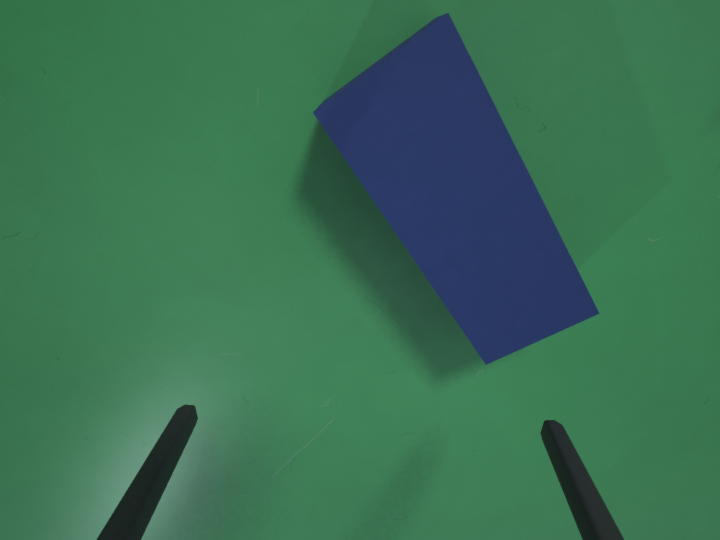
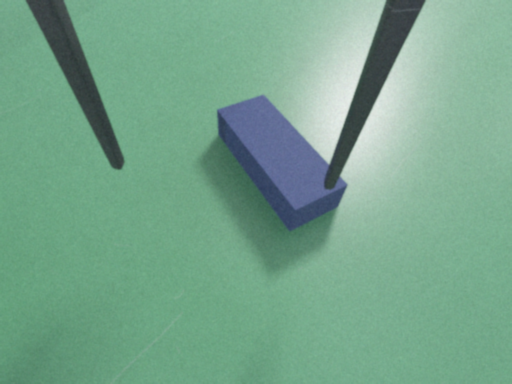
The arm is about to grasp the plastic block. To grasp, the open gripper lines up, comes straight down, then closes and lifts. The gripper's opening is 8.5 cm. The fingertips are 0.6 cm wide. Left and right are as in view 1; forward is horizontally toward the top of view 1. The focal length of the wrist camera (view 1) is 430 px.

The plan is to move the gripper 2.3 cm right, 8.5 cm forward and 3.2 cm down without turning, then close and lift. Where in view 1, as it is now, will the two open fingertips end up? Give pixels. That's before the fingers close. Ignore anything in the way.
(284, 21) and (682, 28)

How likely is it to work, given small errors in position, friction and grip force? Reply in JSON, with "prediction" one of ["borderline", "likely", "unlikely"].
{"prediction": "unlikely"}

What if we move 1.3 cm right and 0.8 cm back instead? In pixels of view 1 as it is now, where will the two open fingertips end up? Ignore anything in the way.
(252, 436) and (588, 450)

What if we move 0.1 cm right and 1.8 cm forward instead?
(186, 356) and (562, 371)

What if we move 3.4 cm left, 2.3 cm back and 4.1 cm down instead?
(157, 369) and (393, 379)
